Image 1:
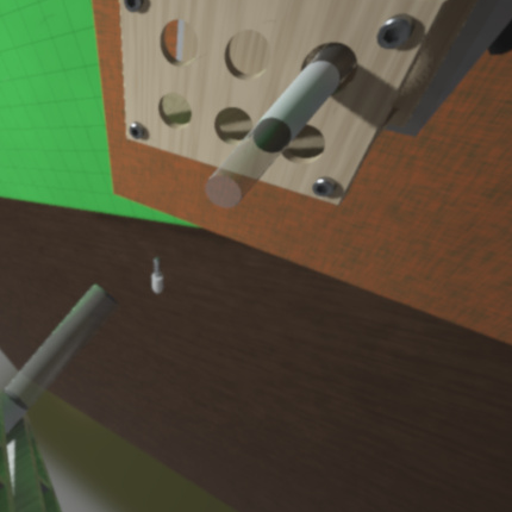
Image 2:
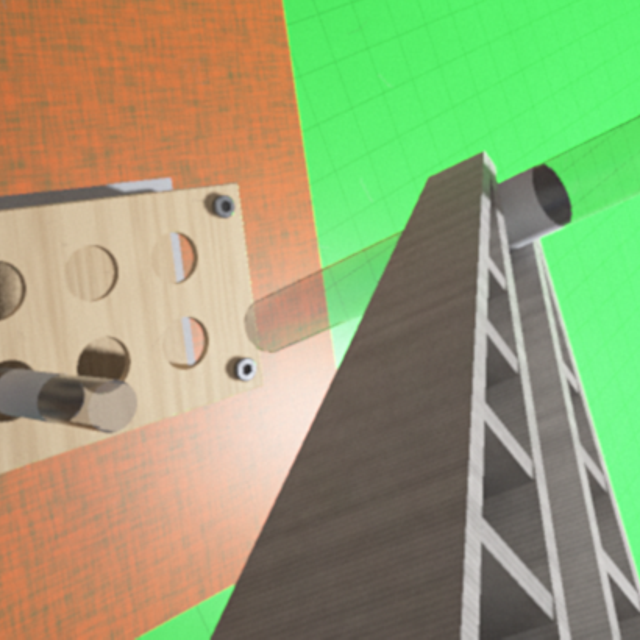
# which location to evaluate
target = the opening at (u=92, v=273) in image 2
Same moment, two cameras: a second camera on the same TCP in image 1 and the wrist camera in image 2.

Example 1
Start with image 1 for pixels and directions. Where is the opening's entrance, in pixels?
(233, 126)

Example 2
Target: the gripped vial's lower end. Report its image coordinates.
(107, 294)

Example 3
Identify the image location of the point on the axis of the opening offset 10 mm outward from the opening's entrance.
(212, 150)

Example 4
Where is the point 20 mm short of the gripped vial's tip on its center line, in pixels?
(55, 354)

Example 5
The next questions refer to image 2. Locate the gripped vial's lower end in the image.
(264, 327)

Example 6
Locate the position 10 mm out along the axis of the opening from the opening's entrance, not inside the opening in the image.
(116, 272)

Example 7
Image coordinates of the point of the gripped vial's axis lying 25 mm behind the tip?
(380, 273)

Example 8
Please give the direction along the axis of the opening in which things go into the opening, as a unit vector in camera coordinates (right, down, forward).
[-0.77, 0.09, 0.63]

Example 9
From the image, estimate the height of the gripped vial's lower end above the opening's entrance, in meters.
0.0692 m

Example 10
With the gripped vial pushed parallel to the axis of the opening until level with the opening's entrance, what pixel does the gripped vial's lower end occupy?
(54, 320)

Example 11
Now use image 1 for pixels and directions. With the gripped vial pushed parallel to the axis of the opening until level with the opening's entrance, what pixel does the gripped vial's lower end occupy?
(270, 107)

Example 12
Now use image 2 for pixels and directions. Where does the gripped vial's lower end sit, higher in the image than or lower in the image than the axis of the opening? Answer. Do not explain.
lower

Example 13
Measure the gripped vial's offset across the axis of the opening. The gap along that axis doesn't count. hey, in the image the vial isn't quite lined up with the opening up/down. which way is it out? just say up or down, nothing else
down

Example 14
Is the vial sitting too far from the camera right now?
No

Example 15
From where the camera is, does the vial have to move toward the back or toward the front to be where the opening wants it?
back

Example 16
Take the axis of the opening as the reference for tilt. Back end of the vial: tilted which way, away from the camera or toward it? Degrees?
Away from the camera, 5°

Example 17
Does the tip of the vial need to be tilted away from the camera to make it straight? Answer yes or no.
yes

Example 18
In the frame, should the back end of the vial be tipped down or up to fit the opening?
down
